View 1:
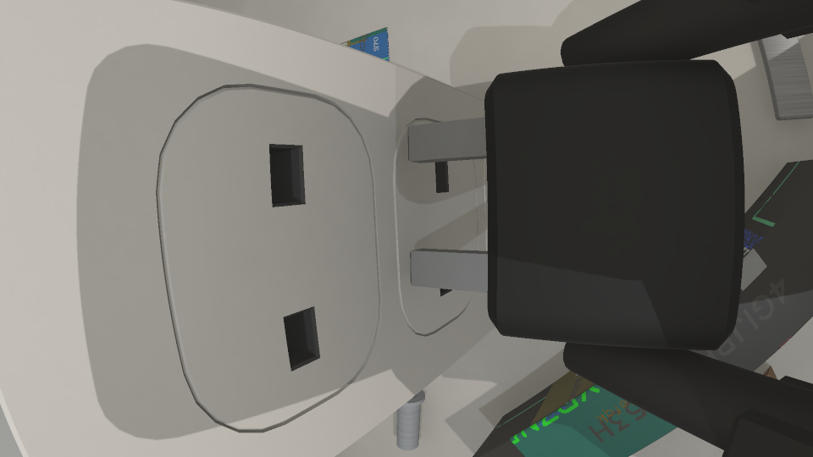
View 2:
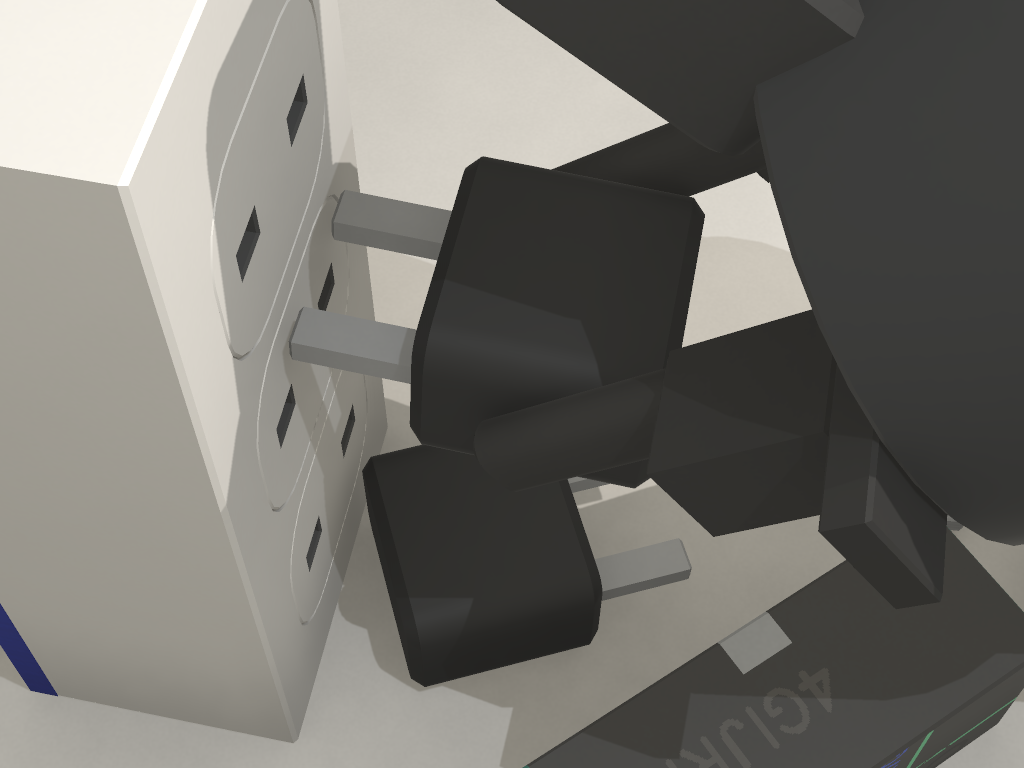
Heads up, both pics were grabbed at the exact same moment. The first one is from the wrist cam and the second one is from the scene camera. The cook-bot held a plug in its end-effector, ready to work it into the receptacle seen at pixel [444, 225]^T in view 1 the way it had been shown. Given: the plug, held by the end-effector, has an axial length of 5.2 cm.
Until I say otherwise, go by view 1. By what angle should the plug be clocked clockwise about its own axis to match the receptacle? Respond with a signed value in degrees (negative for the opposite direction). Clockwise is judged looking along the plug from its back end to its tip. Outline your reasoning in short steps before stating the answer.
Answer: Across its tip, its midline runs from (411, 128) to (414, 283)
Matched to the receptacle, that would run from (409, 127) to (416, 282)
So it's rolled about 3° clockwise
So: -3
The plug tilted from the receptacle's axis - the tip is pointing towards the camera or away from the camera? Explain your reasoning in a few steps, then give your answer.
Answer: If it were straight, the plug would be seen about 57° from end-on
It's seen about 60° from end-on
Its back end leans 60 - 57 = 3° away from the camera, so its tip points towards the camera
So: Towards
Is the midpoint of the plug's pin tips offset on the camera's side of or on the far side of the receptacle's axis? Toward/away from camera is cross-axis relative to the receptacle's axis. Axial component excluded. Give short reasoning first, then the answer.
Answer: View 1: tip at (413, 205), receptacle at (444, 225)
View 2: tip at (316, 271), receptacle at (306, 353)
Let g be the gap along the axis, d the offset away from view 1's camera, and s the offset downward in view 1
s ≈ -3.8 mm
In view 1 it looks -5.6 mm out along the axis: 0.88 g + 0.48 d + 0.01 s = -5.6
In view 2 it looks -11.6 mm across the axis (down is positive): 0.6 d + 0.8 s = -11.6
Solving: g = 1.5 mm, d = -14.3 mm
So: Camera's side
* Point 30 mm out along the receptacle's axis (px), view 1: (587, 228)
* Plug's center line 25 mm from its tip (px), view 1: (553, 204)
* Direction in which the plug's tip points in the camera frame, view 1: [-0.86, -0.01, 0.51]
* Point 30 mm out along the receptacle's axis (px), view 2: (506, 388)
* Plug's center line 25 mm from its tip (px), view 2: (489, 306)
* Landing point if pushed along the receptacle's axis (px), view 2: (306, 269)
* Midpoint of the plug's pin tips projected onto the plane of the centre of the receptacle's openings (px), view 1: (406, 206)
